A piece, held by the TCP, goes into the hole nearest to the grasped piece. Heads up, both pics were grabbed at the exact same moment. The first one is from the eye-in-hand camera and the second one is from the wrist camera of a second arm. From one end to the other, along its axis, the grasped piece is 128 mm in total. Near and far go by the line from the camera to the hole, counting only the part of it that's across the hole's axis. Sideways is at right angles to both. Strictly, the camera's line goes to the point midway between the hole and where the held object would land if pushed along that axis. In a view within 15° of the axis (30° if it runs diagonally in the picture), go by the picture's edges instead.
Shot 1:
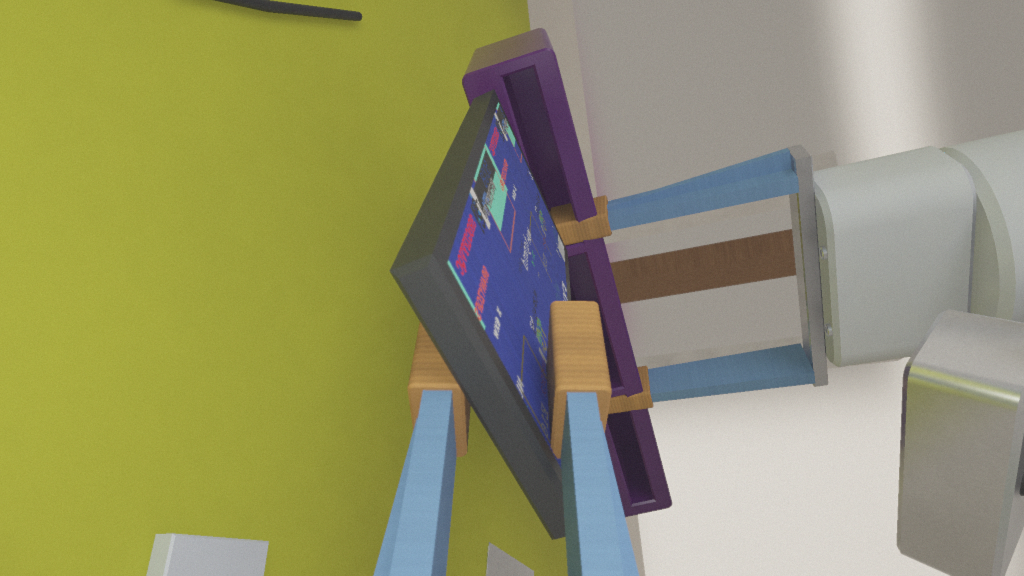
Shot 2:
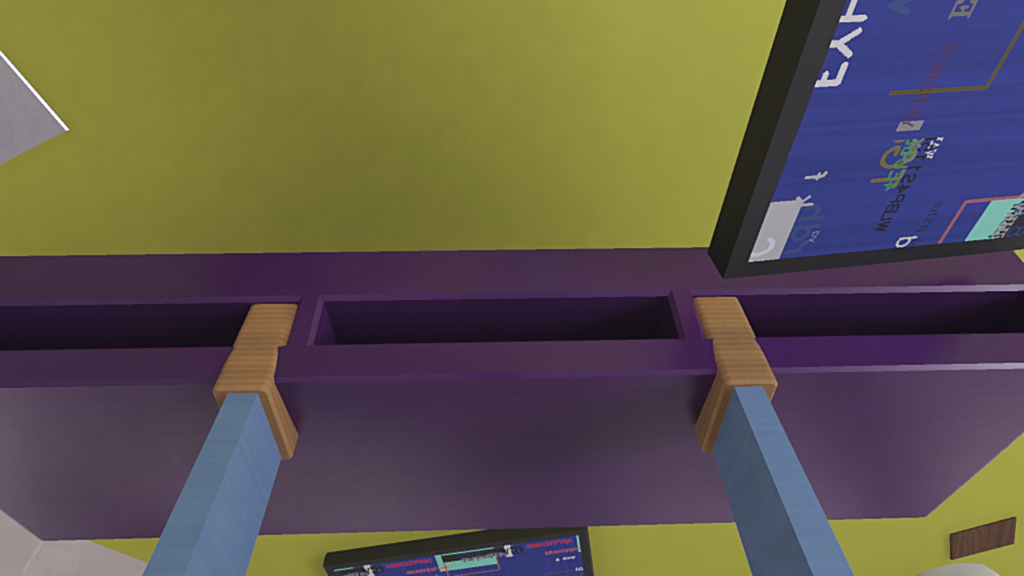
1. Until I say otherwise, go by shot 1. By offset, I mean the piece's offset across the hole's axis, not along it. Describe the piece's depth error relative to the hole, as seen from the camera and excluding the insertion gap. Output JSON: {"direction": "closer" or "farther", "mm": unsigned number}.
{"direction": "farther", "mm": 1.6}
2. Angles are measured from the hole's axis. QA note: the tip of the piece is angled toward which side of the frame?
Right
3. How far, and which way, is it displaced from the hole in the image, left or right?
7.9 mm left
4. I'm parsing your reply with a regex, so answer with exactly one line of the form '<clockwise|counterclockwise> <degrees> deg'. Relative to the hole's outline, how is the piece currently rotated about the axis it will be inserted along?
counterclockwise 7 deg
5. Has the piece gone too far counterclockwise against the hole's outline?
Yes
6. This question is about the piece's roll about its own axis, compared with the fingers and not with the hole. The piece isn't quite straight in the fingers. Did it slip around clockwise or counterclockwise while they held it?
It slipped around counterclockwise, 25 degrees.
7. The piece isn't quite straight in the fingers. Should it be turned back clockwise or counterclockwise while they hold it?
It should be turned back clockwise, 25 degrees.
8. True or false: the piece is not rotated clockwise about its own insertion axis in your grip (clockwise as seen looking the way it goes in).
True
